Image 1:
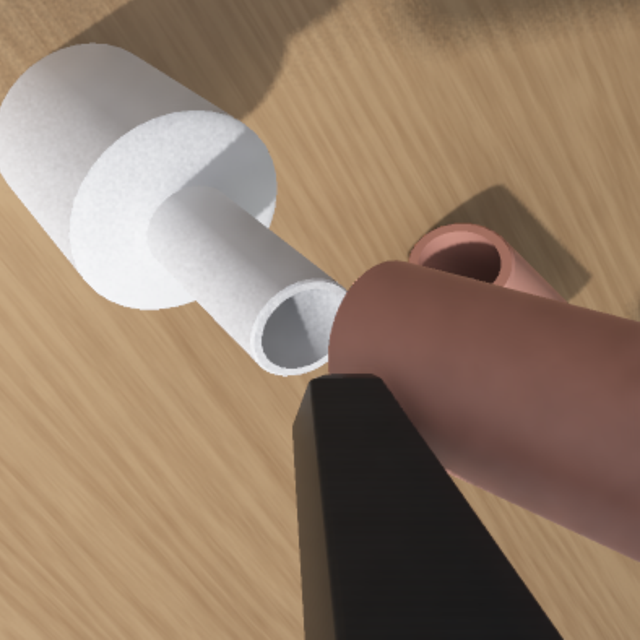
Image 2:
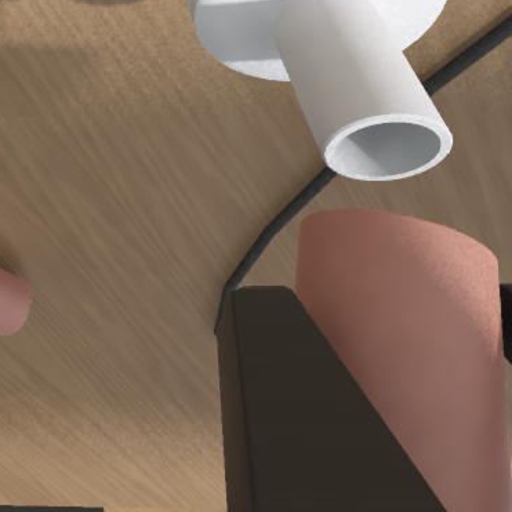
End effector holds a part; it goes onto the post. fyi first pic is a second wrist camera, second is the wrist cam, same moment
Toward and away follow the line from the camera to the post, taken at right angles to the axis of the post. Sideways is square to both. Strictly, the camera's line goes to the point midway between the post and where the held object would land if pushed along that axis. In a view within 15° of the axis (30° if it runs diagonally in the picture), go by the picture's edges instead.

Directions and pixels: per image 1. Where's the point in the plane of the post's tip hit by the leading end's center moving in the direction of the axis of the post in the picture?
(316, 290)

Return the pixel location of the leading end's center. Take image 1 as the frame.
(386, 347)

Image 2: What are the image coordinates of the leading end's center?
(391, 243)

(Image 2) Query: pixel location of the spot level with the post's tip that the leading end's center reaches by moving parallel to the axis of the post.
(360, 173)

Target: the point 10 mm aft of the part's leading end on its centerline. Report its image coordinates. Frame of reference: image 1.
(519, 394)

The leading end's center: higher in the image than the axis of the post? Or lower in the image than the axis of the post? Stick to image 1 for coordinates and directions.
higher

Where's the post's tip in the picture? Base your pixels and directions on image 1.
(304, 329)

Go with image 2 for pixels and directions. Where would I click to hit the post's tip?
(386, 150)

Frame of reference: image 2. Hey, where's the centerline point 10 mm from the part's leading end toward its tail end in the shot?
(390, 345)

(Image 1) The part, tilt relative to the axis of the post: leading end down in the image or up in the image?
down

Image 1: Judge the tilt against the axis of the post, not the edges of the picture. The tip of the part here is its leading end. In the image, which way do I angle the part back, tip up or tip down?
Tip up

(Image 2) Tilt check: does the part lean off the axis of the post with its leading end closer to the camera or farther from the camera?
closer

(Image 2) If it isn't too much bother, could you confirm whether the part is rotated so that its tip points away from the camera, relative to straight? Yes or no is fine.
No
